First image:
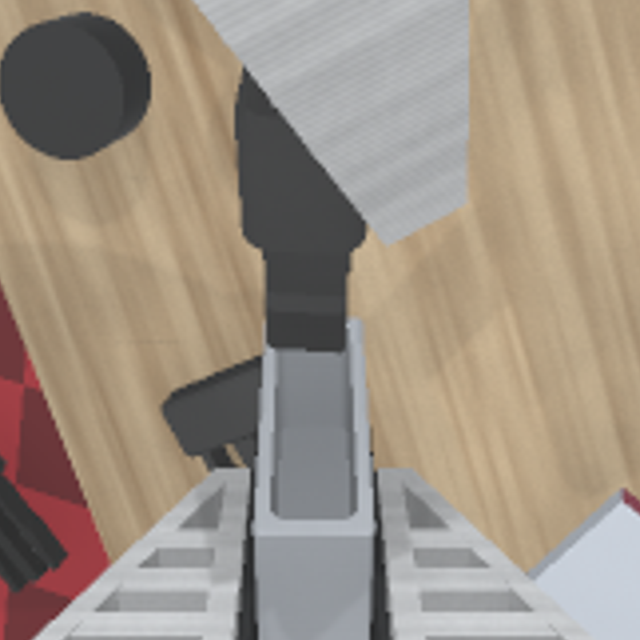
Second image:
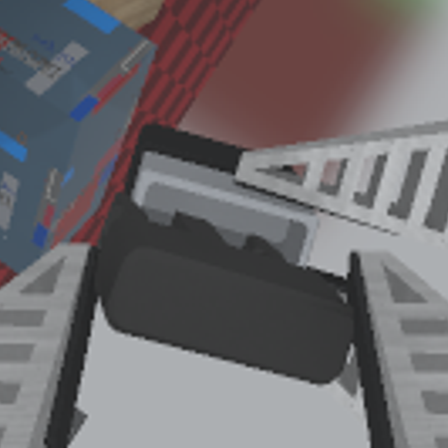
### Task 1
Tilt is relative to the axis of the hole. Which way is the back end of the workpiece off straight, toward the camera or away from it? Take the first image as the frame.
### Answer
Toward the camera, by 11.6°.

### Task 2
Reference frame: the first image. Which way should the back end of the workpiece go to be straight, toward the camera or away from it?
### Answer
Away from the camera, by 11.6°.

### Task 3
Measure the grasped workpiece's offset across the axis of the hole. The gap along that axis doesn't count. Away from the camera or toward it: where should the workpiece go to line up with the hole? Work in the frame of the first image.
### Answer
Toward it

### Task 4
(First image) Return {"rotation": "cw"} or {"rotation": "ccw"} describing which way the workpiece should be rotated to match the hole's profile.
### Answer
{"rotation": "ccw"}

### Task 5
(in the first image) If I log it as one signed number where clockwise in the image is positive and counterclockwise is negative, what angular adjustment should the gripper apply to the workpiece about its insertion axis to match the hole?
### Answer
-4.5°

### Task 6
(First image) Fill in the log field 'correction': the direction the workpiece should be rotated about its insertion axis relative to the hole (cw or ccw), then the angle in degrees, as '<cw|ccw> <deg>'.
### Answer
ccw 4.5

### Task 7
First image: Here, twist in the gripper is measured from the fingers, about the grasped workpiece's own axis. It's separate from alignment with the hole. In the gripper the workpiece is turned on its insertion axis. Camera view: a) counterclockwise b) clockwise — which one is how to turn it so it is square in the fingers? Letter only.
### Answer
a

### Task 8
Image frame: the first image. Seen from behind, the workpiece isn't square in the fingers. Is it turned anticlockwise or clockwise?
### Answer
clockwise

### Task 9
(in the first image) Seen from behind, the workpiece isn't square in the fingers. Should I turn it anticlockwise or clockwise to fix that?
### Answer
anticlockwise
